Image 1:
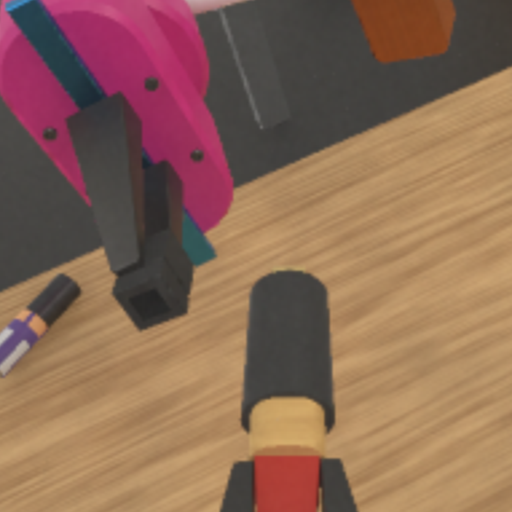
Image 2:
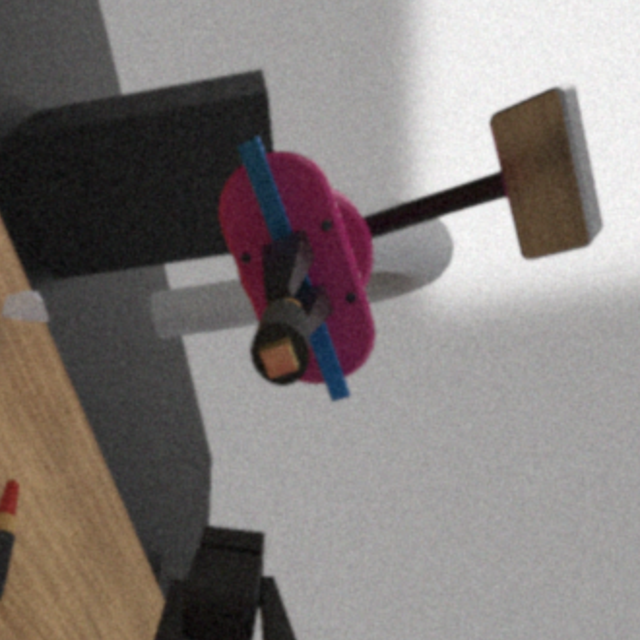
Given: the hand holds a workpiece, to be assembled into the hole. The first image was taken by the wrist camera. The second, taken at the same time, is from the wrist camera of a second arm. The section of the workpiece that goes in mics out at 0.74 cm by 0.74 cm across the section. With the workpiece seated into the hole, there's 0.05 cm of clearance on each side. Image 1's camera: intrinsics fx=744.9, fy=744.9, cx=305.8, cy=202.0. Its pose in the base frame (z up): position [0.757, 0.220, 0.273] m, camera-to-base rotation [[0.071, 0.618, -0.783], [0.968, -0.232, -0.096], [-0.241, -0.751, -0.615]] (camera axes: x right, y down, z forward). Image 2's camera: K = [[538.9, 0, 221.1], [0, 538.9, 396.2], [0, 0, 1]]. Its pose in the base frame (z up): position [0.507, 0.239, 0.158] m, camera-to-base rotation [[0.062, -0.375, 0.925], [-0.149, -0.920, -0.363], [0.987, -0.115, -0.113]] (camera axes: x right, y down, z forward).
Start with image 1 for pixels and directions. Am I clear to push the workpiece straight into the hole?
Not yet. Tilt the workpiece's tail end 3° toward the camera, pivoting on its tip. Twist it 23° counterclockwise, as seen from its tail end. Move the workpiece 32.9 mm left and 28.6 mm away from the camera. Then slide it straight in.
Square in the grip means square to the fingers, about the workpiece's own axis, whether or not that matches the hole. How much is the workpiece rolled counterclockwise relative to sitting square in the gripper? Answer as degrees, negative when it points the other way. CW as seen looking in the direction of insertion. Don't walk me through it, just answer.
0
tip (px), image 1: (289, 279)
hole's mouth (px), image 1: (149, 304)
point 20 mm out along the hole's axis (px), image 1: (138, 357)
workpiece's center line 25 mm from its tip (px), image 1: (288, 361)
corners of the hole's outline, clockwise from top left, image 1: (127, 298), (155, 287), (171, 310), (143, 321)
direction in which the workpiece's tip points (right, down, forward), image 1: [-0.01, -0.56, 0.83]
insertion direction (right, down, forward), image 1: [-0.04, -0.52, 0.85]
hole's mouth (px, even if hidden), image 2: (234, 552)
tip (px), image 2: (278, 361)
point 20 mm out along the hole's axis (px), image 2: (246, 505)
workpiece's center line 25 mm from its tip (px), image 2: (283, 336)
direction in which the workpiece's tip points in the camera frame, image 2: [-0.15, 0.35, -0.93]
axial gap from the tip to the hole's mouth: 21.3 mm
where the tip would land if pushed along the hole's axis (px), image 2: (269, 394)
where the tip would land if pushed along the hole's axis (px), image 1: (287, 227)
